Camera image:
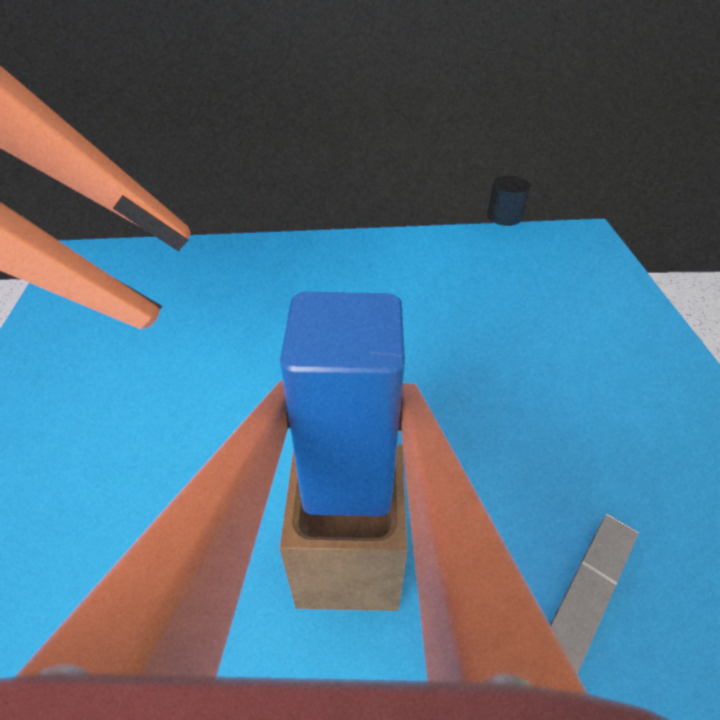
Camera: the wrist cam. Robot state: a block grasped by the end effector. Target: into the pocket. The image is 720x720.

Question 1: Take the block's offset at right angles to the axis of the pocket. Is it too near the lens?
No
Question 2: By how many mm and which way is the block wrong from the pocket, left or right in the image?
0.9 mm right
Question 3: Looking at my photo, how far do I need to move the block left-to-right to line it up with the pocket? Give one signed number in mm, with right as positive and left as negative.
-0.9 mm
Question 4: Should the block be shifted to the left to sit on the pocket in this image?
Yes
